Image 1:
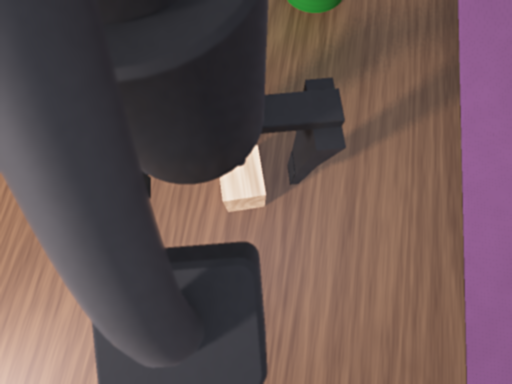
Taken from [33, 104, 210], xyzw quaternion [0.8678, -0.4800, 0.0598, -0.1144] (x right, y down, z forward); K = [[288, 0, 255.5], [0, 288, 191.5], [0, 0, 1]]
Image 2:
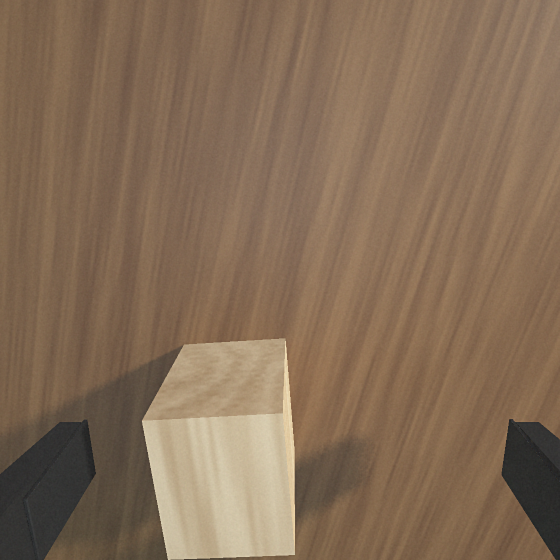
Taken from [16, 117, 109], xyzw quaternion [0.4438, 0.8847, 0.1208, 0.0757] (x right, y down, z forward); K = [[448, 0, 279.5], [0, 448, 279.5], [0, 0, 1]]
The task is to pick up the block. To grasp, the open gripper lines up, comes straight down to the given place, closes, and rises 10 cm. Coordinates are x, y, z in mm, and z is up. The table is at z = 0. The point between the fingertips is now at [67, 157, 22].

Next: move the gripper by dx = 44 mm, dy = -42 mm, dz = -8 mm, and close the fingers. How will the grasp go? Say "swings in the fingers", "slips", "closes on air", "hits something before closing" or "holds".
hits something before closing
